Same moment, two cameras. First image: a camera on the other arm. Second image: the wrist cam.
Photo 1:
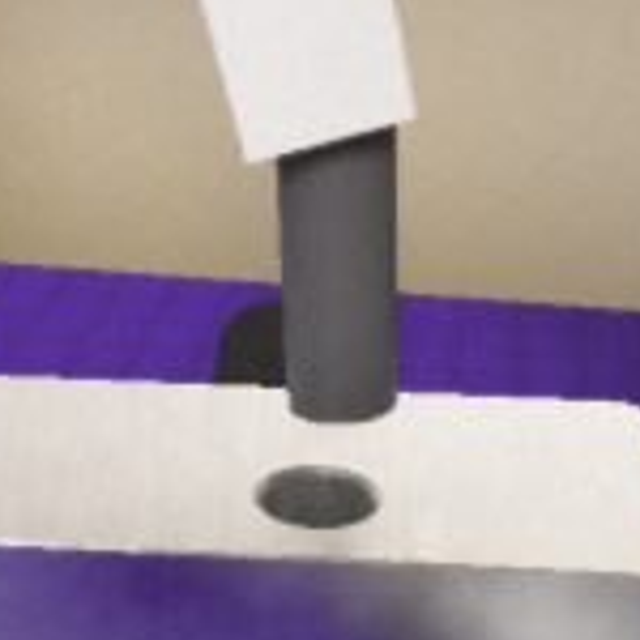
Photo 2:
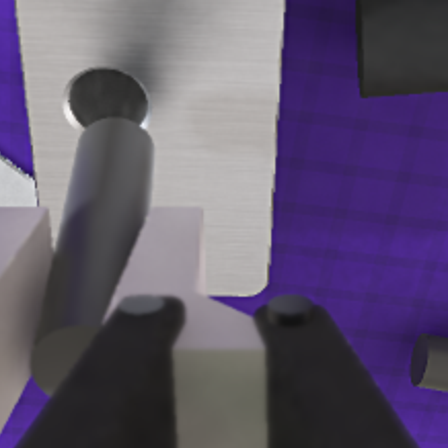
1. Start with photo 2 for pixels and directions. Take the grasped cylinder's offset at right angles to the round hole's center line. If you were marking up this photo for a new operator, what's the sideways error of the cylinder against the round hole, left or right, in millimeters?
Right, 3 mm
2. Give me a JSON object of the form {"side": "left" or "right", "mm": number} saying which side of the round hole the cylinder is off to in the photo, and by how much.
{"side": "right", "mm": 3}
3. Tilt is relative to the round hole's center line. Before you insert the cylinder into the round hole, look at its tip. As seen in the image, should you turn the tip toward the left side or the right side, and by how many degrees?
The right side, 2.0 degrees
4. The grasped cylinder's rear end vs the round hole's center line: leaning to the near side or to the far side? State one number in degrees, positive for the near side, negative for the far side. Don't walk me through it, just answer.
5.2
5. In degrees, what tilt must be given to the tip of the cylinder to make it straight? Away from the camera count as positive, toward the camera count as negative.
-5.2°
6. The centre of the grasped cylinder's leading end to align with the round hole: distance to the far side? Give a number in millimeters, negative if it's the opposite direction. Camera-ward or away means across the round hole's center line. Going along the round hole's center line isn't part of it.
-2
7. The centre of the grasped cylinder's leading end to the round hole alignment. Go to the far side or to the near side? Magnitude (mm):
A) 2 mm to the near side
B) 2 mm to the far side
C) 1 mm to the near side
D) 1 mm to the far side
A
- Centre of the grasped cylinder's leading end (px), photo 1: (342,403)
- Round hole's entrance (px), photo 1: (318,495)
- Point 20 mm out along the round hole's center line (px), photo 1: (325,344)
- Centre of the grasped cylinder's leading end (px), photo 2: (116,152)
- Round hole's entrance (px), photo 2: (107,105)
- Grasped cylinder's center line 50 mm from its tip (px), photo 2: (88,338)
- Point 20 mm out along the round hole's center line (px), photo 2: (91,168)
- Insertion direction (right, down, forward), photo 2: [-0.03, -0.60, 0.80]
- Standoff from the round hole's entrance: 11 mm
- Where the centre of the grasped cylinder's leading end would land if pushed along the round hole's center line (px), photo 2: (124,117)
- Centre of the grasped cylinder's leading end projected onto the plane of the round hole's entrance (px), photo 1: (337,485)
